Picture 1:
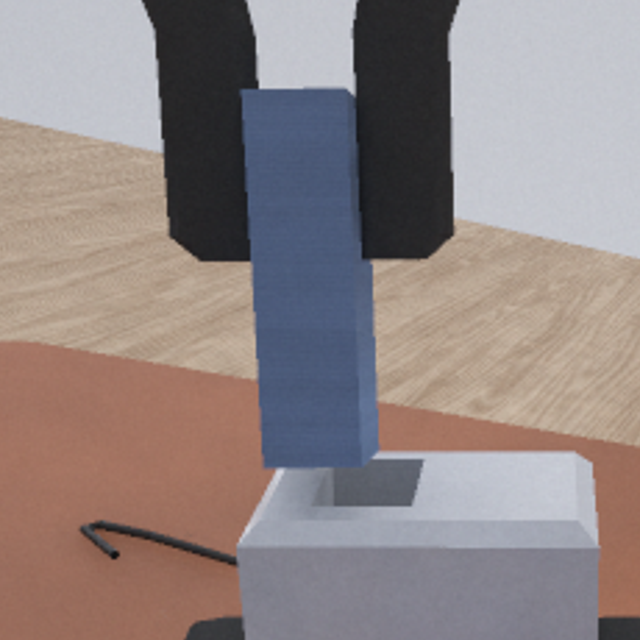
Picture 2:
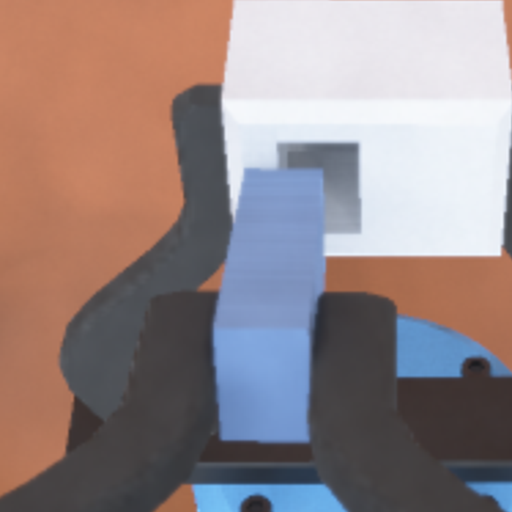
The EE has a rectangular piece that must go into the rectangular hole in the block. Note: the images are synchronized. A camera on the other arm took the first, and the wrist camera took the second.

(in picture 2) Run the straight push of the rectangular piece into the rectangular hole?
Not yet. Swing the rectangular piece's rear end 11.5° further from the camera, pivoting on its tip. Move the rectangular piece 3.5 mm to the right and 2.3 mm nearer to the camera. Then slide it straight in.

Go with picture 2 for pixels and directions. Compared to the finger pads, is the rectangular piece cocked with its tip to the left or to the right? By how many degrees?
0.0°
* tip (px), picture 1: (323, 459)
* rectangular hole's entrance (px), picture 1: (369, 481)
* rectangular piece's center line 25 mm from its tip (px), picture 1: (309, 159)
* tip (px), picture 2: (285, 220)
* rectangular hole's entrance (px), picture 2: (320, 188)
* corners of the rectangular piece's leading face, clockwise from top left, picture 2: (244, 168), (323, 169), (325, 269), (249, 268)
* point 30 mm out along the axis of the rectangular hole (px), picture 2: (310, 399)
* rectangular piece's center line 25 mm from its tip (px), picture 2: (267, 355)
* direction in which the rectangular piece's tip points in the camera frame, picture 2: [0.00, -0.54, 0.84]
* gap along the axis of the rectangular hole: 2.8 mm
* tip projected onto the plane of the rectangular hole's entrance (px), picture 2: (286, 203)
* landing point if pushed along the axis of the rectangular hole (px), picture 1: (326, 489)
